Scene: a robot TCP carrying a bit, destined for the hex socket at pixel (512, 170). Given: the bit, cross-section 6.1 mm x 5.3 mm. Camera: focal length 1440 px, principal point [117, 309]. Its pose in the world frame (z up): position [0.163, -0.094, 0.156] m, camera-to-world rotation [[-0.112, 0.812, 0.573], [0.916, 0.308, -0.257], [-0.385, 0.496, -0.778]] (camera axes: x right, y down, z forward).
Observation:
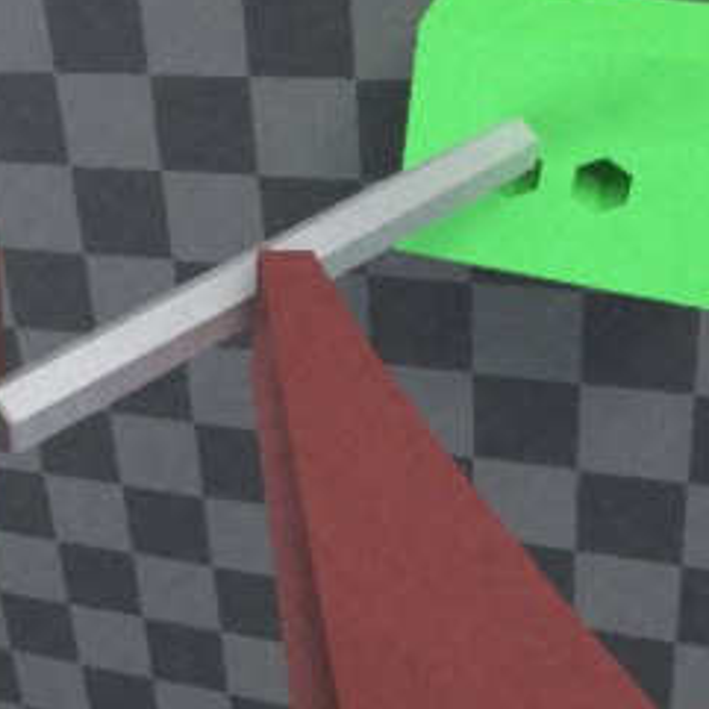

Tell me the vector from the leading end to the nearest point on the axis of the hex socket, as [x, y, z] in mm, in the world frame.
[3.8, 0.2, 0.0]

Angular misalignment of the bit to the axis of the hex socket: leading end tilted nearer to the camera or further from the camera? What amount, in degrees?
9° nearer

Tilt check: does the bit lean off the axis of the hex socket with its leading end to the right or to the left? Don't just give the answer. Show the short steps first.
Leading end at [518, 142]
50 mm back along its center line: [149, 340]
If it were straight, that would be at [405, 414]
The difference has a component of 275.0 px to the left
At about 12.66 px/mm, that's 275.0 / 12.66 = 21.7 mm
Its tail end leans asin(21.7 / 50) = 26° that way, so its leading end points to the right
Answer: Right

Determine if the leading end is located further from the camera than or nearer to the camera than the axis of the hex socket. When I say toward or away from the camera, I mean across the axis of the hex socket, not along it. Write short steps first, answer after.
Leading end at [518, 142], hex socket at [512, 170]
Gap along the axis ≈ 1.2 mm
Pushed straight in, it lands at [520, 137]
Its miss has a component of 33.9 px nearer to the camera
Scale that way ≈ 8.9 px/mm
Offset = 33.9 / 8.9 = 3.8 mm
Answer: Nearer

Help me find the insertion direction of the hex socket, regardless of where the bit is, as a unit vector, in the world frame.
[0.00, 0.00, -1.00]

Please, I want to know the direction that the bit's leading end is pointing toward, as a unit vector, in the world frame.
[-0.11, 0.44, -0.89]

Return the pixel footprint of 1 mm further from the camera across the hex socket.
8.8

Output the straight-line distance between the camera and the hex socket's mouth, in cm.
15.6 cm

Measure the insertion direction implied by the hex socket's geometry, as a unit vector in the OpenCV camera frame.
[0.38, -0.50, 0.78]

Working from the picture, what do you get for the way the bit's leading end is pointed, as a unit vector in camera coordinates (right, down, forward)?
[0.76, -0.39, 0.52]
